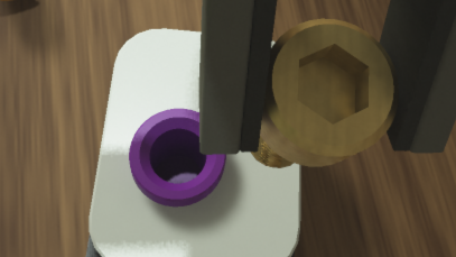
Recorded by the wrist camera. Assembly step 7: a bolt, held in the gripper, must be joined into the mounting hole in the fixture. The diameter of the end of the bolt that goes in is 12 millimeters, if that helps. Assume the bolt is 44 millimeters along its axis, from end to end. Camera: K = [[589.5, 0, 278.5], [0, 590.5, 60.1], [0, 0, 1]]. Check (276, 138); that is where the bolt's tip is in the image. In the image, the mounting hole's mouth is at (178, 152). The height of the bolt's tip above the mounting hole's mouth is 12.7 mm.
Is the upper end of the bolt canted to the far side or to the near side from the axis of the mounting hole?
Near side
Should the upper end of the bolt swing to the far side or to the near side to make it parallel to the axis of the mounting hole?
Far side
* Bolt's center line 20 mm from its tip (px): (296, 119)
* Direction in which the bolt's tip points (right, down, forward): [-0.17, 0.29, 0.94]
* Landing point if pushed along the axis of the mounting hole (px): (267, 157)
